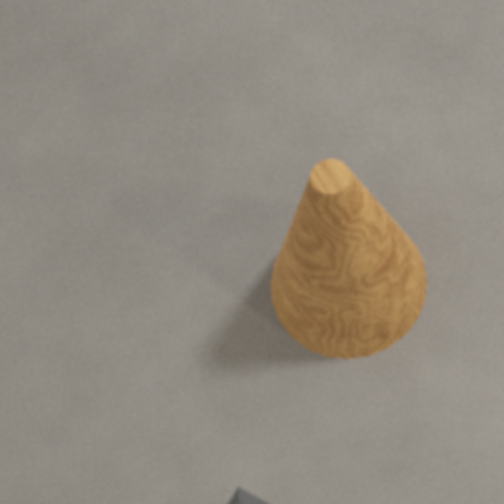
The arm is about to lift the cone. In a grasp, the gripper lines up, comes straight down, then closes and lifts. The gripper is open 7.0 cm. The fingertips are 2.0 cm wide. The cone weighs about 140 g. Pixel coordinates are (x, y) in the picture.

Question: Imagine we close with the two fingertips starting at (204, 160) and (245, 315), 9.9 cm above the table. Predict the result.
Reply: The fingers miss it, and close on air.
